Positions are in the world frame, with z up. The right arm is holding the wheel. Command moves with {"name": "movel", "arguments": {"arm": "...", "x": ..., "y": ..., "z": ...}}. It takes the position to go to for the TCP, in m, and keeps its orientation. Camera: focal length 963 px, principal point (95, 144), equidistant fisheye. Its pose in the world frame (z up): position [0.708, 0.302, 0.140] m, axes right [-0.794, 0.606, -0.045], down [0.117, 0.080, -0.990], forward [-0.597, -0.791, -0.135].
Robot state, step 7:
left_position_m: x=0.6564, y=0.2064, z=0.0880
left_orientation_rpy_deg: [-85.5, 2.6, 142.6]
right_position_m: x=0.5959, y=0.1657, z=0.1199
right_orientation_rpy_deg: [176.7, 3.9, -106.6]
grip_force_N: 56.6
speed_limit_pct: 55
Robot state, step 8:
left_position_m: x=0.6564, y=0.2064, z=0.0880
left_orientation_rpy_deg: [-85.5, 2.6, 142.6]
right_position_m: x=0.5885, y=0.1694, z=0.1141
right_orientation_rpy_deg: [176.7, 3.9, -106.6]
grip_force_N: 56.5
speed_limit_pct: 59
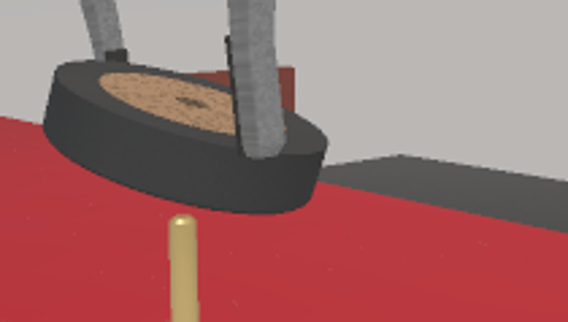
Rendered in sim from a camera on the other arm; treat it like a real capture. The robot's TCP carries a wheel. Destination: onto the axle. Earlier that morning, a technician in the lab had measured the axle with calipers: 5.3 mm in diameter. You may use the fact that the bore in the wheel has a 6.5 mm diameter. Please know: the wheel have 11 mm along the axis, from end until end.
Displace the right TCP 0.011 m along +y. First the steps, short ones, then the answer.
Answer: Now at x=0.5885, y=0.1694, z=0.1141
Move by x=0.0000, y=0.0110, z=0.0000
x: 0.5885 + 0.0000 = 0.5885
y: 0.1694 + 0.0110 = 0.1804
z: 0.1141 + 0.0000 = 0.1141
Answer: {"name": "movel", "arguments": {"arm": "right", "x": 0.5885, "y": 0.1804, "z": 0.1141}}
